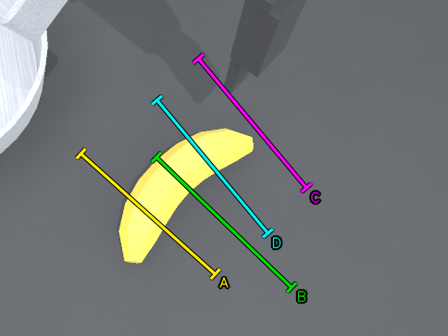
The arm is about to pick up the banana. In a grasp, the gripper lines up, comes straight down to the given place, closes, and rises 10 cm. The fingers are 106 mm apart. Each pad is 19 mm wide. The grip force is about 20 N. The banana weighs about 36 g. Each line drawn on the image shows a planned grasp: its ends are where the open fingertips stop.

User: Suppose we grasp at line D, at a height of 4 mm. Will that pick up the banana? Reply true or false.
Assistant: true
